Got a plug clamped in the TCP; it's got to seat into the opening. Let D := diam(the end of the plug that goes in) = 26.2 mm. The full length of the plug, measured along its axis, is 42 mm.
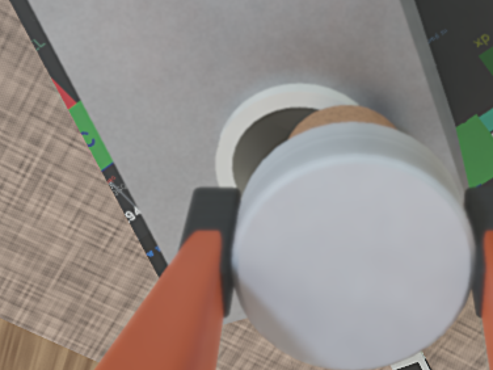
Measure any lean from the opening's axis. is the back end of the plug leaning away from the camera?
no

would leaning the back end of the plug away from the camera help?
yes

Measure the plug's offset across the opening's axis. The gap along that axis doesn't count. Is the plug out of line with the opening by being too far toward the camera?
Yes

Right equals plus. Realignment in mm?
-8.5 mm

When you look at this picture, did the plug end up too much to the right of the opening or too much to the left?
right
